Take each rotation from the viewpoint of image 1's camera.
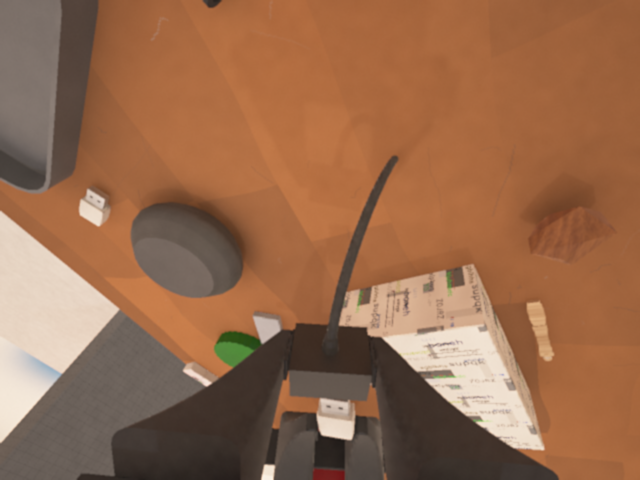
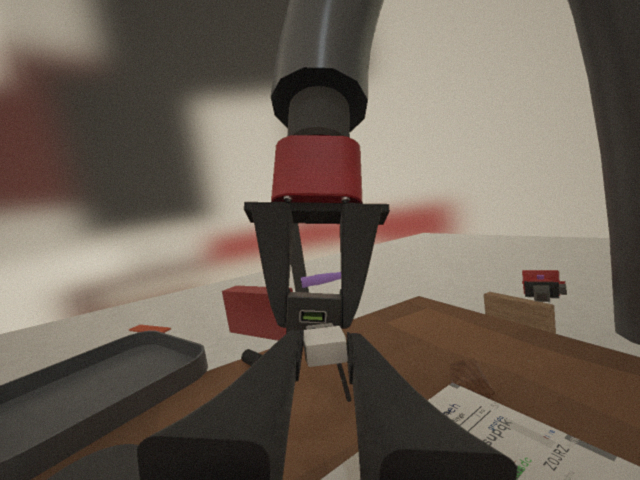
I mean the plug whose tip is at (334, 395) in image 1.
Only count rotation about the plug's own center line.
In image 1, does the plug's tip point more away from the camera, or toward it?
Toward
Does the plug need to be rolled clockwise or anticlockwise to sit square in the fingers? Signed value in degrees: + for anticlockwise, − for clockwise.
8
